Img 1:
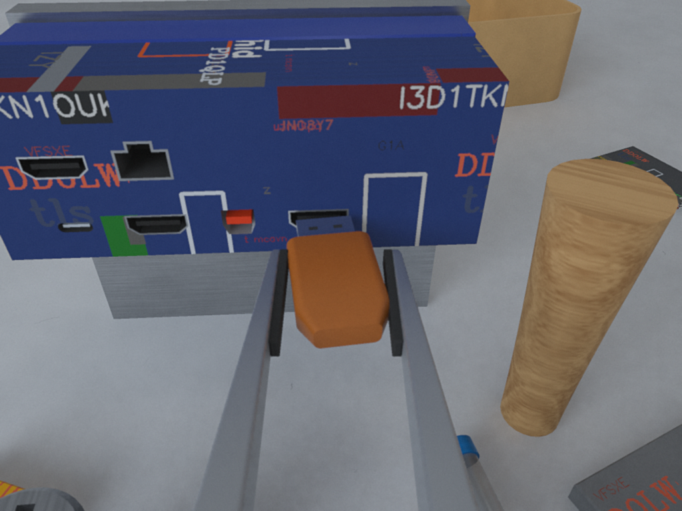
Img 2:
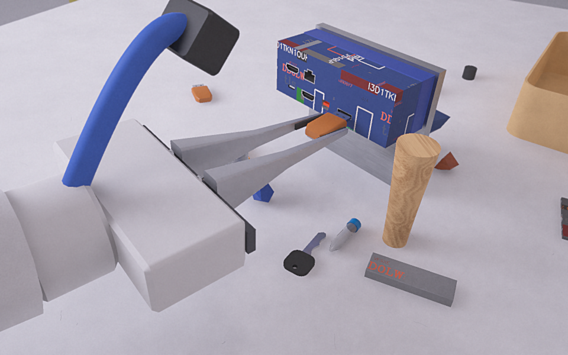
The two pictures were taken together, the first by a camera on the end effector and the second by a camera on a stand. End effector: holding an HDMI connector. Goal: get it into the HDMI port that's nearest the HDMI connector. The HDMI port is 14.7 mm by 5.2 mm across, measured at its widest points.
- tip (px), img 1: (323, 224)
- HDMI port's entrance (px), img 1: (318, 219)
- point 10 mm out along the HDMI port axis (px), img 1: (320, 242)
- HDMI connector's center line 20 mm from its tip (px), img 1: (334, 275)
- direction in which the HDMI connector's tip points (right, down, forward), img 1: [-0.15, -0.63, 0.76]
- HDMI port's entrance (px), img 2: (344, 114)
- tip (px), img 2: (343, 116)
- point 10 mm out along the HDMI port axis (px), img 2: (335, 118)
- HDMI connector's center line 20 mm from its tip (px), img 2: (328, 125)
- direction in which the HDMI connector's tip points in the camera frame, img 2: [0.68, -0.44, 0.59]
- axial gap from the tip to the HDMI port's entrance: 2 mm
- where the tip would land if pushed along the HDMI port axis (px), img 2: (345, 115)
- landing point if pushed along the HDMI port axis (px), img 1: (323, 219)
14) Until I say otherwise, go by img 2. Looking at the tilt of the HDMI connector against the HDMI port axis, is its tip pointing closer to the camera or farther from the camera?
farther
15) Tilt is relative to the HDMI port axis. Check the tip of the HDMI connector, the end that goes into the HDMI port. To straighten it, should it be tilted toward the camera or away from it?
Toward the camera
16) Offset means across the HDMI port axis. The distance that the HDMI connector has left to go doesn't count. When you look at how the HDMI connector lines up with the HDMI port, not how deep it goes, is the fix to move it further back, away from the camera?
Yes
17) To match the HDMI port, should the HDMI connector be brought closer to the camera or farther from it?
Farther
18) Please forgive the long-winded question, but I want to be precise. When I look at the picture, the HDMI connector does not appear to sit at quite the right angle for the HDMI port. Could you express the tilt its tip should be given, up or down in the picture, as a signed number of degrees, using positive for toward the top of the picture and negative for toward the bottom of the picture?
-4°
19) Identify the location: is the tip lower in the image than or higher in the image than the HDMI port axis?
lower
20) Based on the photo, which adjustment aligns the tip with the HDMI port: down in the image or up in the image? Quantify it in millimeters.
1 mm up
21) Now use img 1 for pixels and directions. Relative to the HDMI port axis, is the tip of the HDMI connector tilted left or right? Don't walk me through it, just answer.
left
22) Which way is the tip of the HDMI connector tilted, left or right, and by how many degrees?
Left, 5 degrees
